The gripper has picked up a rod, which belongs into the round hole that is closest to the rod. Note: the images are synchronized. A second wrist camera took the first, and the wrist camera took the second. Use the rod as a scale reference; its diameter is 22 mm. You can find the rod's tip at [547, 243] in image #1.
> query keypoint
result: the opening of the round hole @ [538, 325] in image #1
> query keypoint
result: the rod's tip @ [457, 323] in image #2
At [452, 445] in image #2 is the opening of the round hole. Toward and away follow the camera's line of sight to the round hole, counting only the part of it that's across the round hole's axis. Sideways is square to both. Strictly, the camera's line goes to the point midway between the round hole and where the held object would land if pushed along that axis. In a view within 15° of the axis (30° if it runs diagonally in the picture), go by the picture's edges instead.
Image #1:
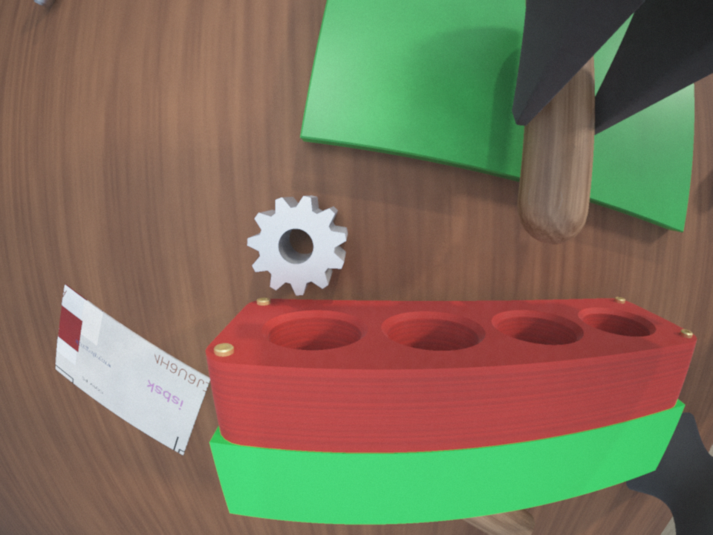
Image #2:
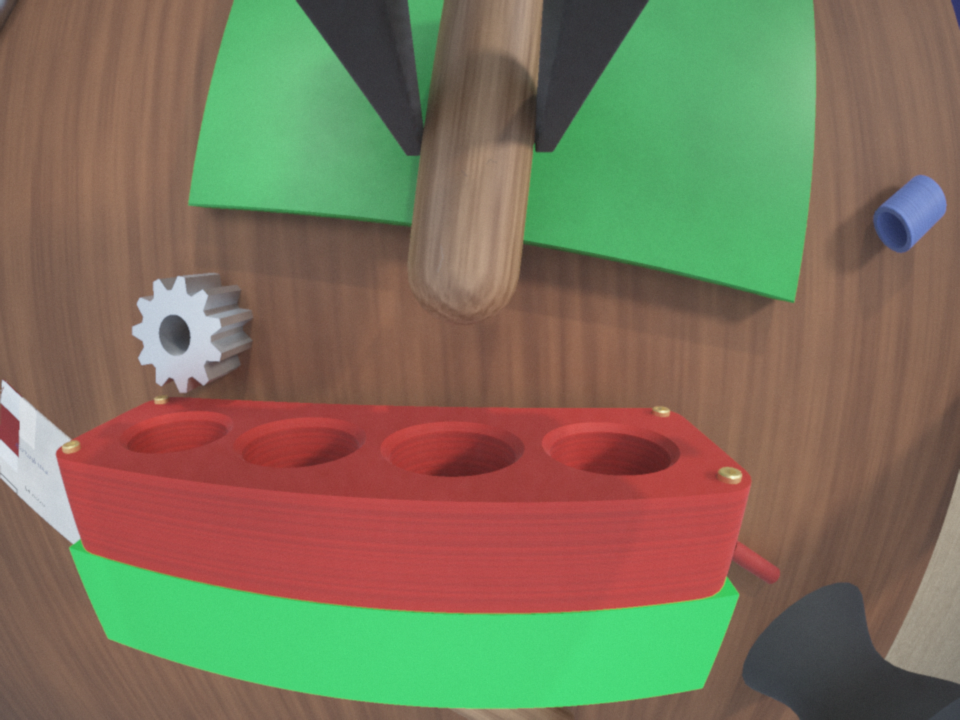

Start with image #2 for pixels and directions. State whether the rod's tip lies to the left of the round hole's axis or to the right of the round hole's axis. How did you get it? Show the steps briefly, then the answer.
Tip at [457, 323], round hole at [452, 445]
Gap along the axis ≈ 24.9 mm
Pushed straight in, it lands at [457, 441]
Its miss has a component of 4.8 px to the right
Scale that way ≈ 4.79 px/mm
Offset = 4.8 / 4.79 = 1.0 mm
Answer: Right

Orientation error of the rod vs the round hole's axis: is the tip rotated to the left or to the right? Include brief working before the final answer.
Tip at [457, 323]
50 mm back along its center line: [485, 82]
If it were straight, that would be at [460, 78]
The difference has a component of 25.1 px to the right
At about 4.98 px/mm, that's 25.1 / 4.98 = 5.0 mm
Its back end leans asin(5.0 / 50) = 6° that way, so its tip points to the left
Answer: Left

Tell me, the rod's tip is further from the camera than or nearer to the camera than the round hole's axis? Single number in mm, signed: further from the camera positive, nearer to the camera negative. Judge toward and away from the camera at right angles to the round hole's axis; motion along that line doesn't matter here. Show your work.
Image #2: tip at [457, 323], round hole at [452, 445]
Image #1: tip at [547, 243], round hole at [538, 325]
Let g be the gap along the axis, d the offset away from image #2's camera, and s the offset to the right in image #2
s ≈ 1.0 mm
In image #2 it looks 23.8 mm out along the axis: 0.93 g + 0.38 d = 23.8
In image #1 it looks -0.4 mm across the axis (right is positive): -0.56 d + 0.83 s = -0.4
Solving: g = 24.7 mm, d = 2.2 mm
Answer: 2.2

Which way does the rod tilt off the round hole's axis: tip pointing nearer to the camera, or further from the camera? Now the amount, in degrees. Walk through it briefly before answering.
Tip at [457, 323]
50 mm back along its center line: [485, 82]
If it were straight, that would be at [460, 78]
The difference has a component of 2.1 px further from the camera
At about 1.71 px/mm, that's 2.1 / 1.71 = 1.2 mm
Its back end leans asin(1.2 / 50) = 1° that way, so its tip points nearer to the camera
Answer: Nearer, 1 degree
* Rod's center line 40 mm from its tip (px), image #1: [560, 112]
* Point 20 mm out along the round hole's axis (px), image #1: [547, 260]
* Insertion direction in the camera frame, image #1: [-0.01, 0.98, 0.21]
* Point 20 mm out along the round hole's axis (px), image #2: [452, 350]
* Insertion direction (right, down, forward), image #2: [-0.01, 0.98, 0.21]
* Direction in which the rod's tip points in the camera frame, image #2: [-0.11, 0.98, 0.18]
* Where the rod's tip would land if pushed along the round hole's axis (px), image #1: [537, 322]

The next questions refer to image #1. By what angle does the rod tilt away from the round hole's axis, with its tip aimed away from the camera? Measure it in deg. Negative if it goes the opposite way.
-4

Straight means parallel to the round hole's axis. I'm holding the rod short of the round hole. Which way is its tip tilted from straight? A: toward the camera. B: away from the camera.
A
